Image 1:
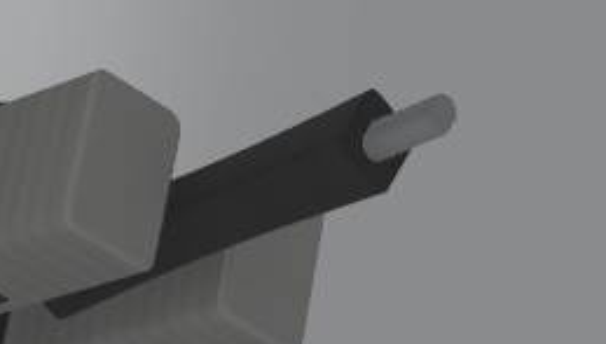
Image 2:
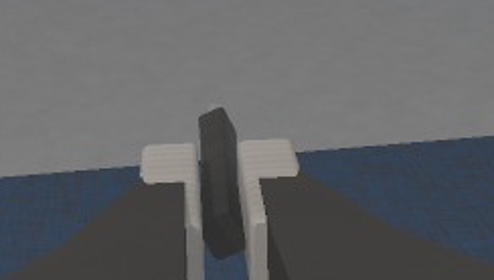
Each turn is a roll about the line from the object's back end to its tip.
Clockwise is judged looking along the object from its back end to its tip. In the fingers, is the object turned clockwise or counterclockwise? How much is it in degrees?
24 degrees counterclockwise

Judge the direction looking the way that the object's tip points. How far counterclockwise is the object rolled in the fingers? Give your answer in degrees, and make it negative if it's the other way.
24

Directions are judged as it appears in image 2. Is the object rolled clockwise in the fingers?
No
